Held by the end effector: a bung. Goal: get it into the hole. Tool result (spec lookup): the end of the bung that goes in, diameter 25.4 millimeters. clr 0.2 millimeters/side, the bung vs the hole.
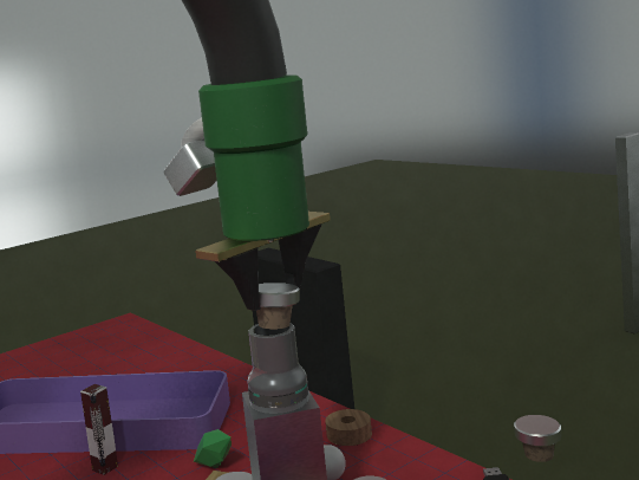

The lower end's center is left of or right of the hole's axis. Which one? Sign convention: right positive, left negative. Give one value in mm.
2.3
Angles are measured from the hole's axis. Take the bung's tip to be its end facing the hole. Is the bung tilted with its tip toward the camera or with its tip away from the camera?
It's tilted 5° with its tip toward the camera.
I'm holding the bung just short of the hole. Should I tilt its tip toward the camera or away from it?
Away from the camera.
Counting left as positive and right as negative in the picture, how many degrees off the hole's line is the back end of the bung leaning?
-5°
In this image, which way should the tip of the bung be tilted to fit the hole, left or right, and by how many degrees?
Right, 5 degrees
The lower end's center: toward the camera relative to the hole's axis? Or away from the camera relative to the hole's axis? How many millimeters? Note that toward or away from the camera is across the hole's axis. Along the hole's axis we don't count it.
Can't tell exactly from this view: probably between 5.0 mm toward and 5.0 mm away. I'd look again from closer, or from another side.
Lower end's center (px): x=274, y=325
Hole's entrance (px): x=271, y=328
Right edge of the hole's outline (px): x=289, y=326
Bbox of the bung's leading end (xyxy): [258, 321, 289, 329]
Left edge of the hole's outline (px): x=253, y=330
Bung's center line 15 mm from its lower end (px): x=273, y=303
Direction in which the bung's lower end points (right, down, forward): [0.02, 1.00, 0.05]
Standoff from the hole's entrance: 1.5 mm
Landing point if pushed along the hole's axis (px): x=274, y=327
